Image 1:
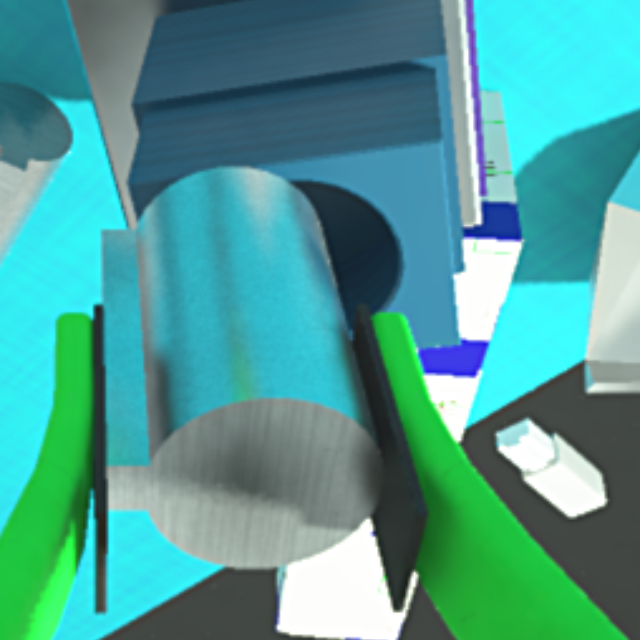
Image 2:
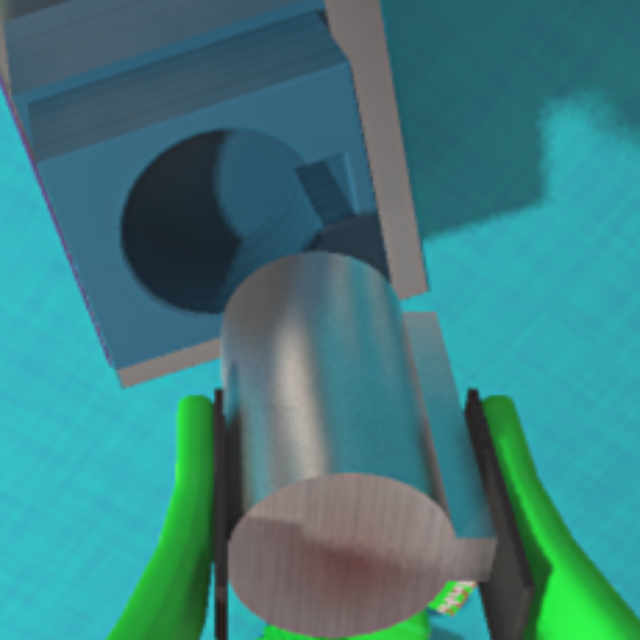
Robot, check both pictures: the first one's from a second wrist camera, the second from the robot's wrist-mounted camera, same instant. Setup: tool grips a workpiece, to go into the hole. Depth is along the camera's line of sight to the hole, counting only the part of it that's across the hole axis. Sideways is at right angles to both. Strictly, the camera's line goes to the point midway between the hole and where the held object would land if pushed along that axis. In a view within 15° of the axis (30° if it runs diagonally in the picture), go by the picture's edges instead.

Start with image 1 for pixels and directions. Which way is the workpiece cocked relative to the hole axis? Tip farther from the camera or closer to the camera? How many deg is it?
Farther, 1°
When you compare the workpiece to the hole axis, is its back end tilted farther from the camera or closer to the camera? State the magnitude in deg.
Closer, 1°
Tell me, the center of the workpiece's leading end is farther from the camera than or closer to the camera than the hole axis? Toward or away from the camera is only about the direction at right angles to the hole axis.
Closer
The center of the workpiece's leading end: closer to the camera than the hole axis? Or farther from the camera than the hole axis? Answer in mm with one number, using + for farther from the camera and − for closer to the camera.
-11.9
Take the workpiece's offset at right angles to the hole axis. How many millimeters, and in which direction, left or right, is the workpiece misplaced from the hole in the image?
11.3 mm, left
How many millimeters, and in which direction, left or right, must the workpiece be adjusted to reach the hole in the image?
11.3 mm, right
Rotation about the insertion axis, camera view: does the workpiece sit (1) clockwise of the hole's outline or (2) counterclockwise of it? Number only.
1
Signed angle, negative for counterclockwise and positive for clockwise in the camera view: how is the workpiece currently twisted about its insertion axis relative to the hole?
15°
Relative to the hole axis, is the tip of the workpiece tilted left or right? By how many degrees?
Left, 10°
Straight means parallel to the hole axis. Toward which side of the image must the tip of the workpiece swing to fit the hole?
Right
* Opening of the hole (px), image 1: (297, 267)
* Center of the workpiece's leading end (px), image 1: (226, 250)
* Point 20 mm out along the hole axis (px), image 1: (292, 343)
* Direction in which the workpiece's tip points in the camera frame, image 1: [0.00, -0.64, 0.77]
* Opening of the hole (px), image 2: (225, 228)
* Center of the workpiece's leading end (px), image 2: (312, 331)
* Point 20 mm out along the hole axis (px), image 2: (249, 292)
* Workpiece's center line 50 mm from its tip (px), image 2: (340, 557)
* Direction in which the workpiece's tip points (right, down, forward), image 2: [0.00, -0.64, 0.77]
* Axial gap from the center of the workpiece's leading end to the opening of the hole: 13.9 mm
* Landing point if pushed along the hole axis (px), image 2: (292, 286)
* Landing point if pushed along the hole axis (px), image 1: (233, 199)
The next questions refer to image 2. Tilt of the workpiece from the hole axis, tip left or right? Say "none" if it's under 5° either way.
Right
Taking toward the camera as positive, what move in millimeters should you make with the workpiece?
15.1 mm
